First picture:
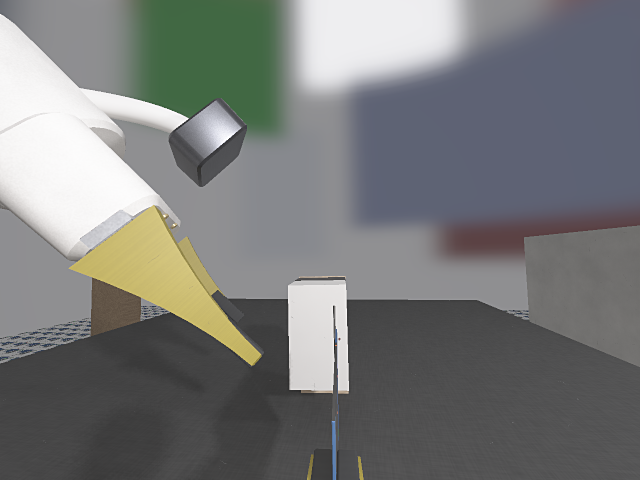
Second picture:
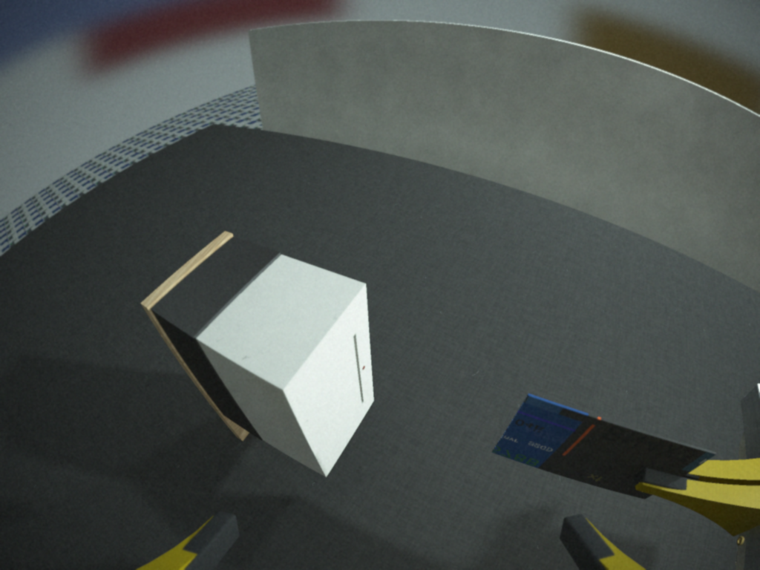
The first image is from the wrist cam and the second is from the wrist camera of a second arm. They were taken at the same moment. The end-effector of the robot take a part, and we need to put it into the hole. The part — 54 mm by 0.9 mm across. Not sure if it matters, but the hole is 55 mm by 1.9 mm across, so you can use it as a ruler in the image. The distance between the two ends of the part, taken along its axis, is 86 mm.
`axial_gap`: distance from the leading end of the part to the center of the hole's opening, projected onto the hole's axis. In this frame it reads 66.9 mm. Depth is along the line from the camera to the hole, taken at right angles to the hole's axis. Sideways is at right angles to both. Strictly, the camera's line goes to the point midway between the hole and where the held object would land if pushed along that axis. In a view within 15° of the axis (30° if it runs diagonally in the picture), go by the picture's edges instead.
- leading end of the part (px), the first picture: x=337, y=375
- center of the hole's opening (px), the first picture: x=334, y=338
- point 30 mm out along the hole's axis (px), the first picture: x=334, y=352
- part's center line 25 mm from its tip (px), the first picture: x=336, y=399
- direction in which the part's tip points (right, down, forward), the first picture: [0.07, 0.05, 1.00]
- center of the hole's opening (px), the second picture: x=359, y=373
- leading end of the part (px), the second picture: x=507, y=427
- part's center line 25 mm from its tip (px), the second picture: x=562, y=446
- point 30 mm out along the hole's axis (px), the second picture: x=422, y=400
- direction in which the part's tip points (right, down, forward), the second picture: [-0.89, -0.30, 0.34]
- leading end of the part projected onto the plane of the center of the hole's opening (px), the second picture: x=361, y=370
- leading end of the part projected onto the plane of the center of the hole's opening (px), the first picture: x=337, y=338
